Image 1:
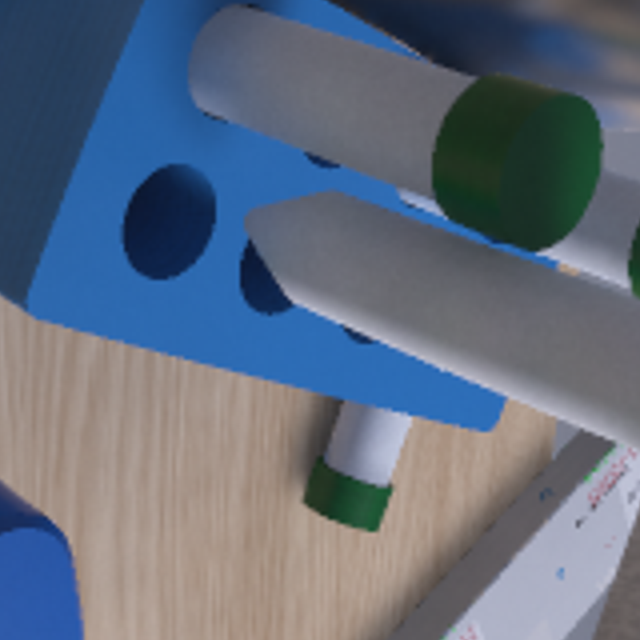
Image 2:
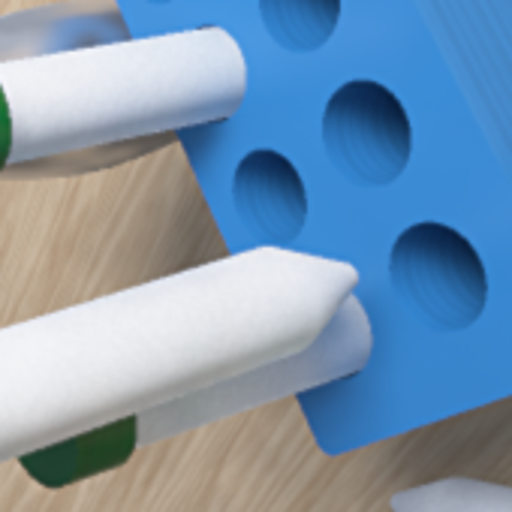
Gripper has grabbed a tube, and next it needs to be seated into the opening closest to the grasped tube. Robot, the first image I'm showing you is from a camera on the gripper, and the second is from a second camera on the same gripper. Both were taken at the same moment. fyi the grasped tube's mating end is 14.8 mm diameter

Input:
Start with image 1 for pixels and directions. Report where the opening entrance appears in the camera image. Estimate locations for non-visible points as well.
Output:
(170, 222)
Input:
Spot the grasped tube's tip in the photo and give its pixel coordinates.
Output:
(254, 221)
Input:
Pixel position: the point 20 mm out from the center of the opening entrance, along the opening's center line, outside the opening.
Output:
(266, 269)
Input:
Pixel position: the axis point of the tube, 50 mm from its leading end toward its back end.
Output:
(550, 340)
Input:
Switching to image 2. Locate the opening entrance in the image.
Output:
(436, 277)
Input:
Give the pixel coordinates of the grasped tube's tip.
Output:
(347, 276)
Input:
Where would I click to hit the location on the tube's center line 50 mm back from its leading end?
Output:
(53, 377)
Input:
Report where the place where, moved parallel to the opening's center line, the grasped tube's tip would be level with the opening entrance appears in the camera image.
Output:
(399, 260)
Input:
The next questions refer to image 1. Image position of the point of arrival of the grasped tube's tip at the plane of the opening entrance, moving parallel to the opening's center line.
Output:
(205, 198)
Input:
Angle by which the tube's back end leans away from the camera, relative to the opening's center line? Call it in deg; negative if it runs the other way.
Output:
-1.4
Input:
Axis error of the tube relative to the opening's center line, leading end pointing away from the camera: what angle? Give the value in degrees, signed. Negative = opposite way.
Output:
1.4
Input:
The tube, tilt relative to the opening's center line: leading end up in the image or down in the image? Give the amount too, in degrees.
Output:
down, 1.2°
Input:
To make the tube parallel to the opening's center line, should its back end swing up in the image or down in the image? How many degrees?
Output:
down, 1.2°
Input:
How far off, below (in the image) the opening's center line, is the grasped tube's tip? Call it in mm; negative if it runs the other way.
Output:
-5
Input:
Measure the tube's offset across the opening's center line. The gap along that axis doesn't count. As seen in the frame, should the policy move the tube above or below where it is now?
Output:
Below
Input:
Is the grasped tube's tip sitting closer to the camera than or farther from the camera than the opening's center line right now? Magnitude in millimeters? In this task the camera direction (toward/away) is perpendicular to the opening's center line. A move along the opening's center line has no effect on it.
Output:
farther, 4 mm
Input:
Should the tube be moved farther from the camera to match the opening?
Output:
No
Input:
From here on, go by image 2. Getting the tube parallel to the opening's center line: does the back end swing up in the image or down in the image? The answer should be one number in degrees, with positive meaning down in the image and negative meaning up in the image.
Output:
-1.5
